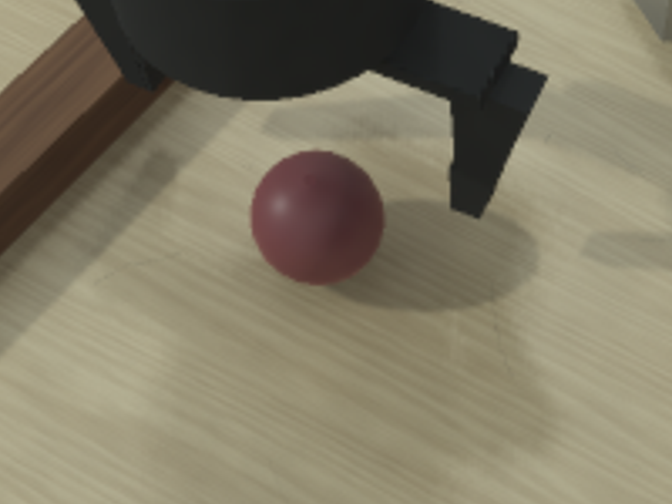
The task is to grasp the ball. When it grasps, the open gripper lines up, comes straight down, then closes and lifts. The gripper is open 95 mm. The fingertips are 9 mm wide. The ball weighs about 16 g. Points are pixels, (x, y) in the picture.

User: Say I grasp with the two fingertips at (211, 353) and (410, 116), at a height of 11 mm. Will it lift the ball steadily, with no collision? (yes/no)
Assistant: yes
